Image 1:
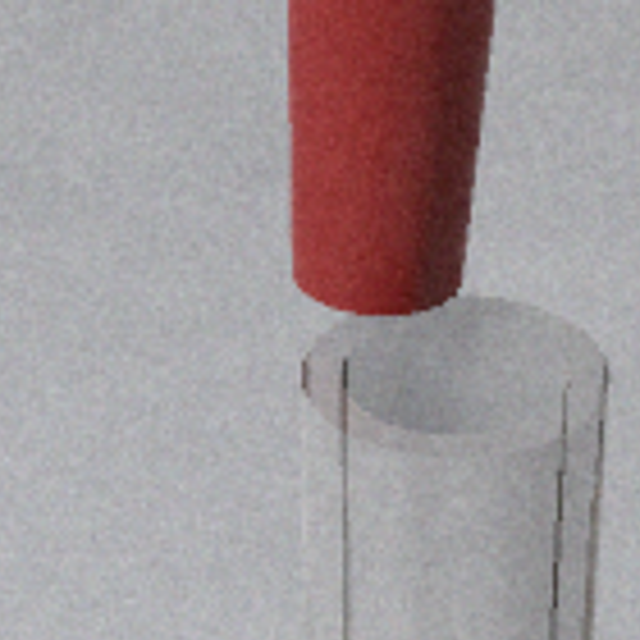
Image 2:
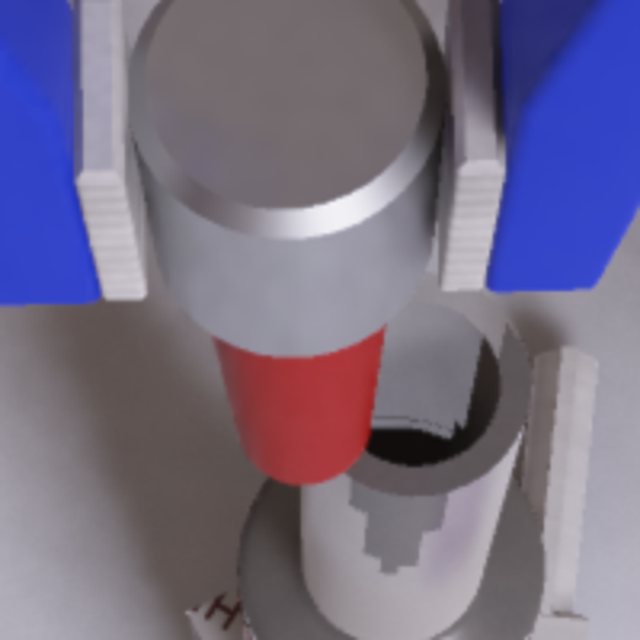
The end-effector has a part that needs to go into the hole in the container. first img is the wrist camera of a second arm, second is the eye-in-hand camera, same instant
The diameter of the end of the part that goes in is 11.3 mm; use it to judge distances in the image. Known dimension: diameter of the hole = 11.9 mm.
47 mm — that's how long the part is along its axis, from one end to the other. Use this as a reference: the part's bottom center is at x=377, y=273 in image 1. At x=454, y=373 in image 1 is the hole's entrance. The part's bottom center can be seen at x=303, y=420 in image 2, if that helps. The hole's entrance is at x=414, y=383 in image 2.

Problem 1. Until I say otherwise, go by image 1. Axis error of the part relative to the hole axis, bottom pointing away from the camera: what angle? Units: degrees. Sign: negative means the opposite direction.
-1.1
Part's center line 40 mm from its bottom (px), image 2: x=289, y=144
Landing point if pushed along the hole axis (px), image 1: x=377, y=302
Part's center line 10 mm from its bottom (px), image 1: x=386, y=97

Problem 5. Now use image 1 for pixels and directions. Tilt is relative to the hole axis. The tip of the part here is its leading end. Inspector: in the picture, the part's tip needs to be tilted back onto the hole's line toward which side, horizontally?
Right

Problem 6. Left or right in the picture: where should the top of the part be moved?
Left
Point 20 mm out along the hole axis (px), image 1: x=463, y=8

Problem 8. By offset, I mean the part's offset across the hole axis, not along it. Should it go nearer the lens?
Yes

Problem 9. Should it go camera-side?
Yes.
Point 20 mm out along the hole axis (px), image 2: x=428, y=274
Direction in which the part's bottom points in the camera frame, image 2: [0.02, 0.17, 0.98]
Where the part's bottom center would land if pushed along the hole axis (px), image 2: x=303, y=428
